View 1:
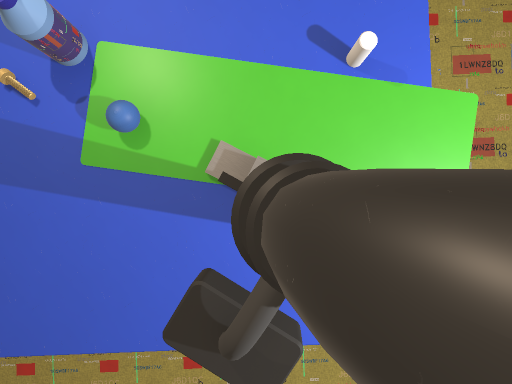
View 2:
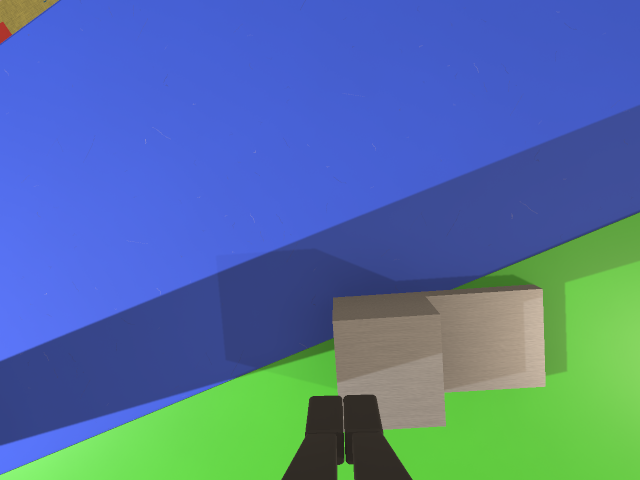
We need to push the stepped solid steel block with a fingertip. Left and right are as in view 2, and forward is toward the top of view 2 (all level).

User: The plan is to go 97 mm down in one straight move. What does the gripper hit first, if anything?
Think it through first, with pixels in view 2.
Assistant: Path of the gripper's tip: [343, 409] to [340, 326]
Height above the table: 144 mm to 48 mm
After 91 mm, a finger hits the stepped solid steel block at [343, 338].
Answer: The stepped solid steel block
